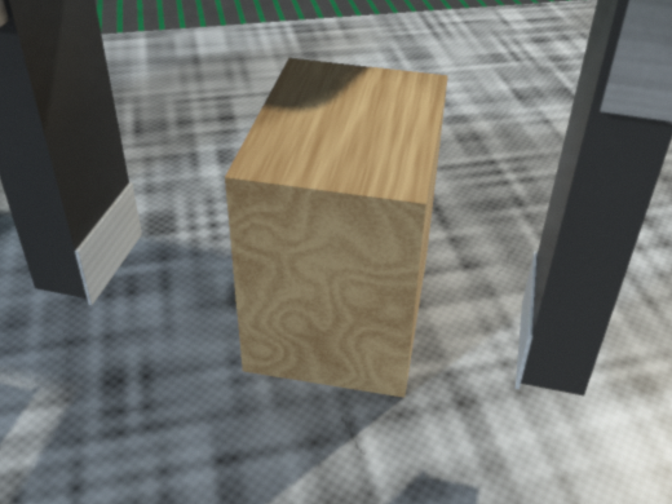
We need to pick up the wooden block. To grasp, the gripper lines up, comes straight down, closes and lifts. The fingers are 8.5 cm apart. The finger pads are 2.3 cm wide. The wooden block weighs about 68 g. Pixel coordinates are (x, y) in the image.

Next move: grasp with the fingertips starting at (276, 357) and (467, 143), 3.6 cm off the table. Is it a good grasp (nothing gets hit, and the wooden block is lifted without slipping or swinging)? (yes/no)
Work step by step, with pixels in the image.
Way in: clear.
The fingers overlap it by 2.2 cm from their tips.
Width at the pads: 5.5 cm
Once gripped, the pads press on it about 10° from head-on.
Weight: about 68 g
Center of mass: (345, 223), 1.4 cm horizontally from the middle of where it's gripped
The pads can hold that.
Answer: yes
